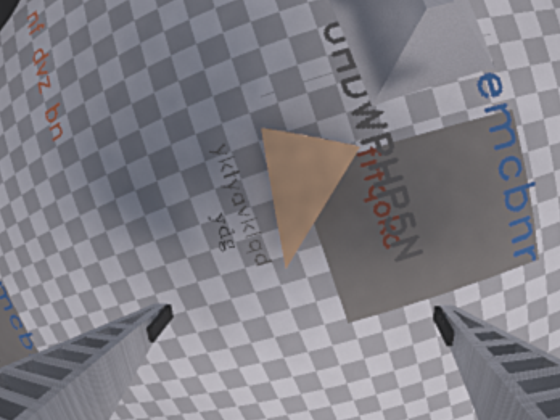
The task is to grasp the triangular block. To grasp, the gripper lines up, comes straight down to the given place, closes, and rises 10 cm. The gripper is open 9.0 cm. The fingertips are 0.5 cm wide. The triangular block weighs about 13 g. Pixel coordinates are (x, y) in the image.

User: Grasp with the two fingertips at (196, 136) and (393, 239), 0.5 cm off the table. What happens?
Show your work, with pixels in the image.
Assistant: Way in: clear.
The fingers overlap it by 1.0 cm from their tips.
Width at the pads: 2.3 cm
Once gripped, the pads press on it about 20° from head-on.
Weight: about 13 g
Center of mass: (303, 180), 0.4 cm horizontally from the middle of where it's gripped
The pads can hold that.
Answer: It's held firmly, and lifts cleanly.
